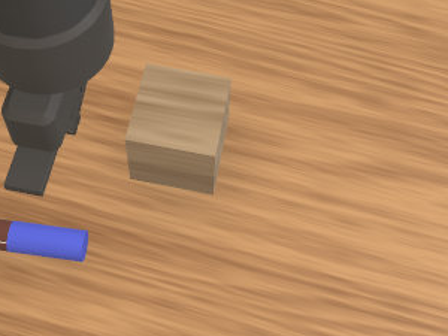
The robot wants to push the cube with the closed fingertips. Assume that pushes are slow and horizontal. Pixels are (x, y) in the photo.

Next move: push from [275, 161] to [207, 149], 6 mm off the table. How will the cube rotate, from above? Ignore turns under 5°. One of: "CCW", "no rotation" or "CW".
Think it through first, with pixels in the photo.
In the photo, it goes mostly left.
The center of mass is at [179, 129]. Projected to the push's height, it's at [180, 144].
The push's line passes through the center of mass.
Pushing left, through the center of mass, slides it with almost no turn.
Answer: no rotation
